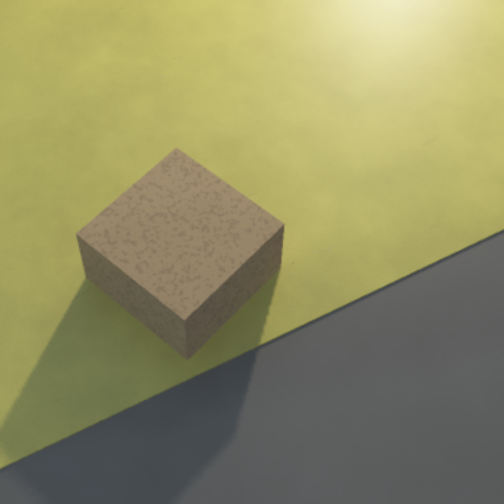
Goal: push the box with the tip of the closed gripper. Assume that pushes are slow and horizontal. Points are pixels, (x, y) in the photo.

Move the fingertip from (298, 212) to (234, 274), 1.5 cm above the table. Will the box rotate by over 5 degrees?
Yes
